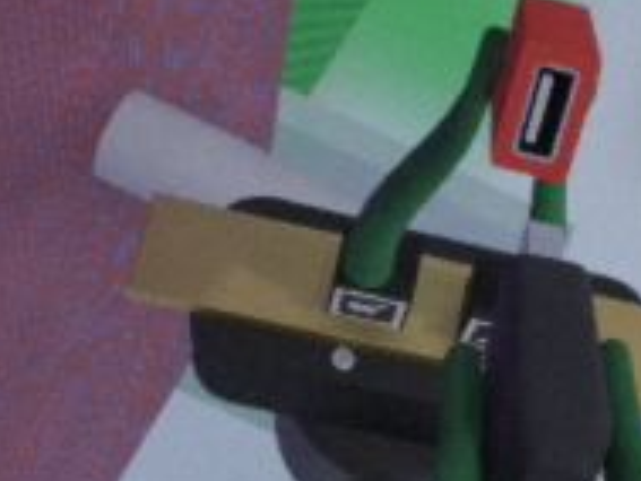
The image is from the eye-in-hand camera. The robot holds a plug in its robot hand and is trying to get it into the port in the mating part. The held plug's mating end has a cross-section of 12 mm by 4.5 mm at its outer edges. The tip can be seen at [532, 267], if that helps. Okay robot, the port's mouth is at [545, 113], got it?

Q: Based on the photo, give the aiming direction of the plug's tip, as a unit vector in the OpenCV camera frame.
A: [-0.02, -0.46, 0.89]
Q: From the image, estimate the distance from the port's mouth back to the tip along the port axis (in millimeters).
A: 26.9 mm
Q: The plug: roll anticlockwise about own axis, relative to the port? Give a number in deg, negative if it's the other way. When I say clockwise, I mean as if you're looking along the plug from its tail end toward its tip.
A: 2
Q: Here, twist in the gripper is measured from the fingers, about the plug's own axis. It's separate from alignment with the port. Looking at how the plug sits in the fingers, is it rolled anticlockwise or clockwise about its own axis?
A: Clockwise
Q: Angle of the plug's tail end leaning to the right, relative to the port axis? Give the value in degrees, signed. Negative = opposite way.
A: 0
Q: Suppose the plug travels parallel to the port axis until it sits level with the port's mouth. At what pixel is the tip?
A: [527, 180]
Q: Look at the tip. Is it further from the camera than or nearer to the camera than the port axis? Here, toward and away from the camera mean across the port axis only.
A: Further
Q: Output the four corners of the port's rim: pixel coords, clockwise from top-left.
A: [540, 65], [575, 74], [550, 159], [516, 150]
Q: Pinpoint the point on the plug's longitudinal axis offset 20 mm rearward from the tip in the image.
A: [538, 352]
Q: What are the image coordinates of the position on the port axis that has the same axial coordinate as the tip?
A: [554, 191]
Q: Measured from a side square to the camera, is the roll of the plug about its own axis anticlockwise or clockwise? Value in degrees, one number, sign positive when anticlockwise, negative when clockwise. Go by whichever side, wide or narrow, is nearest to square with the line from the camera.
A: -17
